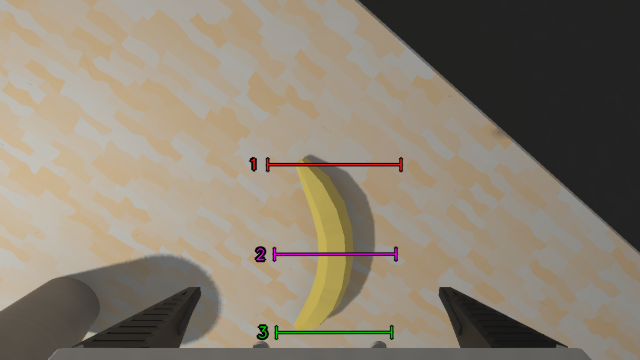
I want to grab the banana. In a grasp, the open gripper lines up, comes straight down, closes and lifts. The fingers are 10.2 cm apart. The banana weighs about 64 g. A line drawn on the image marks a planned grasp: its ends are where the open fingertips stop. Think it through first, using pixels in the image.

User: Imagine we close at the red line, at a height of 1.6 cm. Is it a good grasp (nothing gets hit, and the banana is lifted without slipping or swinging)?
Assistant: Open fingertips: (267, 164) and (401, 164)
Way in: clear.
Between the pads: nothing. They close 0.5 cm short of it.
Answer: No.
